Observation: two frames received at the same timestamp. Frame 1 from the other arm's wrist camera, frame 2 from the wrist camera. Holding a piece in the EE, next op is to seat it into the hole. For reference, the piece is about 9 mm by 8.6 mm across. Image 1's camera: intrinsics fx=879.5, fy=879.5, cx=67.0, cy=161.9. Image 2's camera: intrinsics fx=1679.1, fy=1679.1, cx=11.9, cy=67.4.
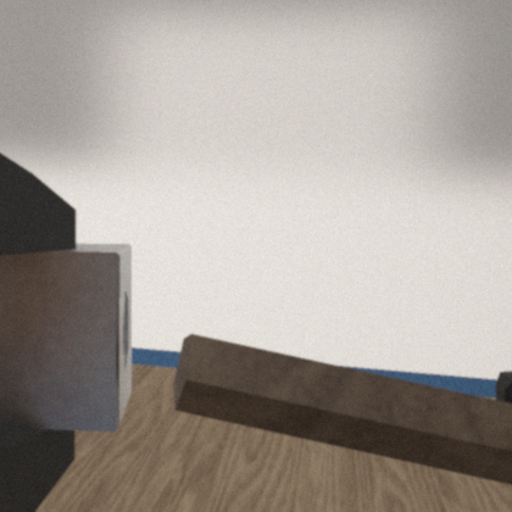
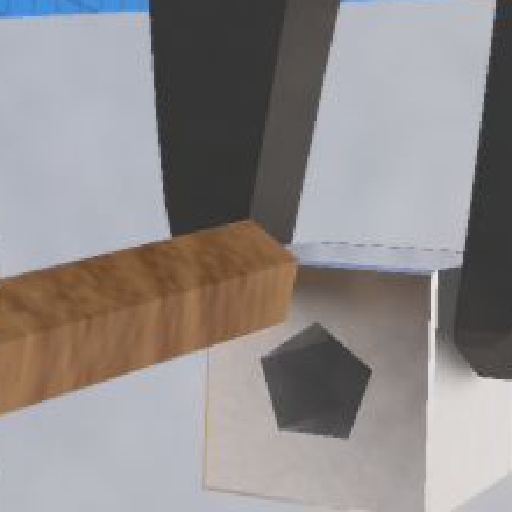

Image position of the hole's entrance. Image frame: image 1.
(126, 328)
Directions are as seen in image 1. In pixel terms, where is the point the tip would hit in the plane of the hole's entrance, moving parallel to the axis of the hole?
(119, 366)
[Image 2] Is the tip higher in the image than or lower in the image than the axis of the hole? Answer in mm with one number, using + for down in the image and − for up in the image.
-10.1
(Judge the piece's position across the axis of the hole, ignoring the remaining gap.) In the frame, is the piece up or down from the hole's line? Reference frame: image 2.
It's up from the line in the frame.
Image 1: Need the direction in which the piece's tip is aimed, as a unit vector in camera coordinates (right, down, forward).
[-0.98, -0.21, 0.03]
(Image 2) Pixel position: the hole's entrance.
(314, 383)
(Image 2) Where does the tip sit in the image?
(254, 274)
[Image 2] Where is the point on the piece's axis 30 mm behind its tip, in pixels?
(18, 341)
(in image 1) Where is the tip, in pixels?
(181, 368)
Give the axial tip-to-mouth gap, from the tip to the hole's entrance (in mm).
7.2 mm
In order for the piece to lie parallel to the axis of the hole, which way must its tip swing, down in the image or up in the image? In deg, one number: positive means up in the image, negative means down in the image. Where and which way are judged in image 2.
-3.2
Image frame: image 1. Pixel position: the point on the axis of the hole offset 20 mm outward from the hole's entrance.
(285, 333)
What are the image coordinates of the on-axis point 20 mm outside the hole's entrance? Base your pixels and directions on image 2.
(224, 412)
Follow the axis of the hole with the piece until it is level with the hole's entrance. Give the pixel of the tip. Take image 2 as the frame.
(284, 270)
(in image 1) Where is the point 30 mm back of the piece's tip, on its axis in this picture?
(437, 425)
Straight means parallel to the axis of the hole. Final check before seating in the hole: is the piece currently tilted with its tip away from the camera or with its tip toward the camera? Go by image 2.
It is tilted with its tip 13.4° toward the camera.
